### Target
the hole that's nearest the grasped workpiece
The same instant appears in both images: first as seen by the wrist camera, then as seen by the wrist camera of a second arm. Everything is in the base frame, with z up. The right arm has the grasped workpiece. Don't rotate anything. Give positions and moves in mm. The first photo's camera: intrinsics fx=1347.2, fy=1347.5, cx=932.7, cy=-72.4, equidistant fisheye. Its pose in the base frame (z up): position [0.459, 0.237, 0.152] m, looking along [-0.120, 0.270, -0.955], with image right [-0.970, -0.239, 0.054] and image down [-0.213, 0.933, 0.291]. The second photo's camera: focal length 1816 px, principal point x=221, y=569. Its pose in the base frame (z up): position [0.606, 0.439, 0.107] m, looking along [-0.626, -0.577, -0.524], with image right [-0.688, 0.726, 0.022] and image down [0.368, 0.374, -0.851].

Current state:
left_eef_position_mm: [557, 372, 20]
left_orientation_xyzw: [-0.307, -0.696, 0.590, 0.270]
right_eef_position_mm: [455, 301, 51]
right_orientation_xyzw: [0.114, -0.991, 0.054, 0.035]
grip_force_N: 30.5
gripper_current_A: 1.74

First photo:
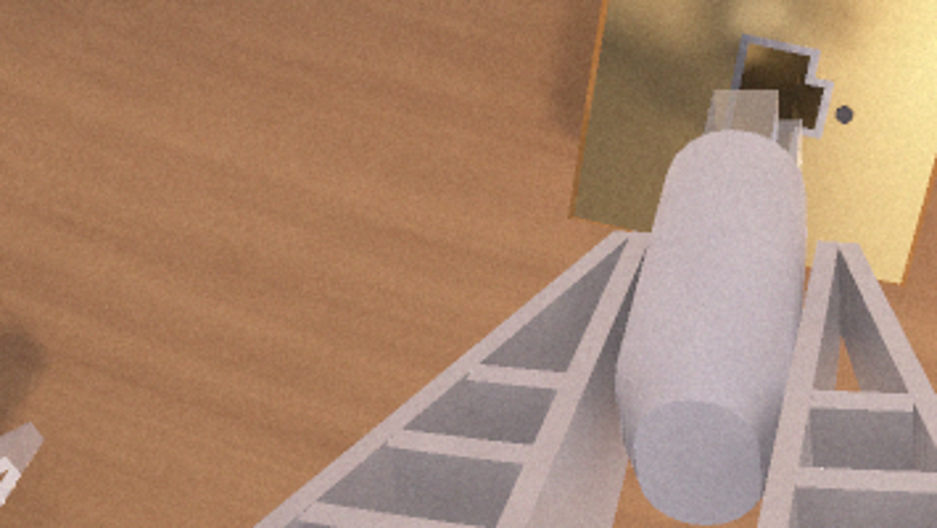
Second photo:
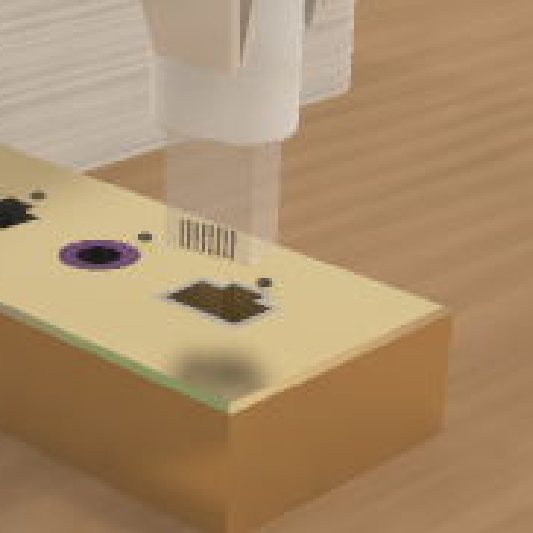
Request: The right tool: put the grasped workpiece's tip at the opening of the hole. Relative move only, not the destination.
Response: [-1, -2, -8]
